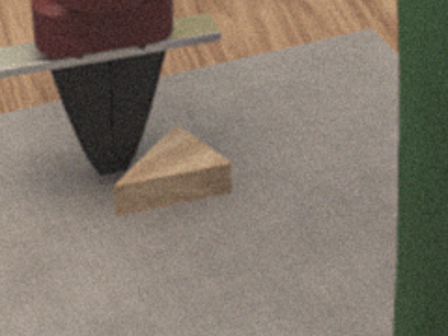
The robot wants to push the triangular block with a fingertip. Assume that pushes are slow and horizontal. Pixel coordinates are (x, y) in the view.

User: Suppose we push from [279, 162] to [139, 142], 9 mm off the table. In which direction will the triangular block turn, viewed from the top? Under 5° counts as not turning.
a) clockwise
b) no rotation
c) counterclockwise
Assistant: c
